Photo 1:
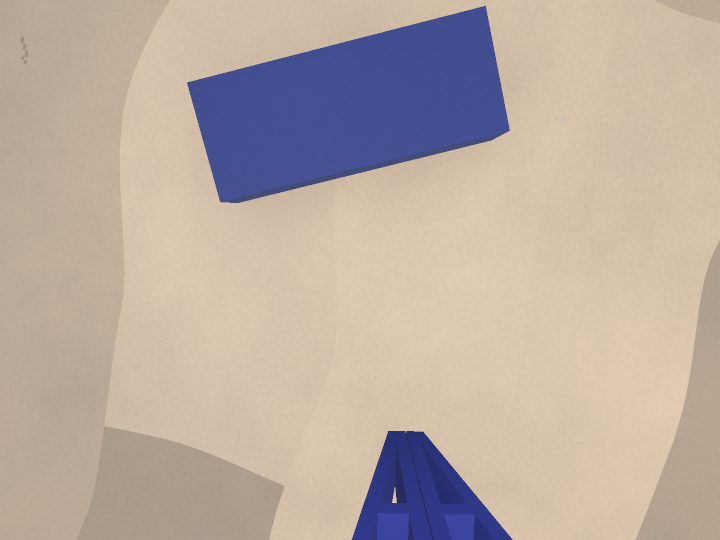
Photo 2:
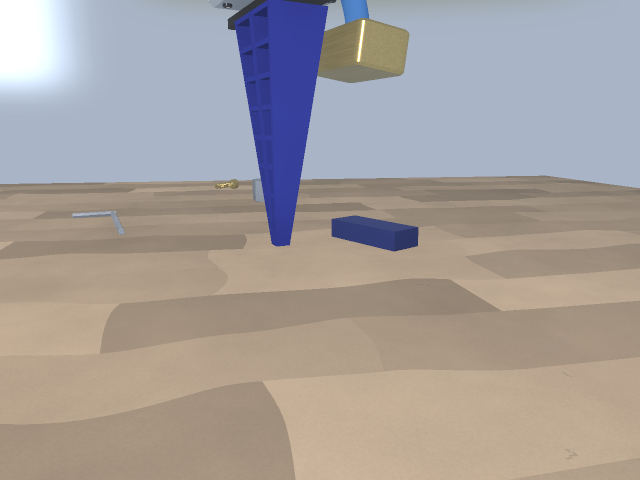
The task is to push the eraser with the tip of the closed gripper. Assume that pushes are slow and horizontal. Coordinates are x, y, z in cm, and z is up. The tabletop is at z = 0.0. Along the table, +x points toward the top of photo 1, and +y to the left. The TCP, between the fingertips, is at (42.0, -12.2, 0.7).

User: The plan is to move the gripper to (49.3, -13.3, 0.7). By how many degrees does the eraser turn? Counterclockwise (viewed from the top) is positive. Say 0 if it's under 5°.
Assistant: 27

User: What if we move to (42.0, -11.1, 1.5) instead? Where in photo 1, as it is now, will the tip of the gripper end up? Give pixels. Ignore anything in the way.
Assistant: (352, 470)

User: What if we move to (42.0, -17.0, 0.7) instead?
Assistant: (630, 449)
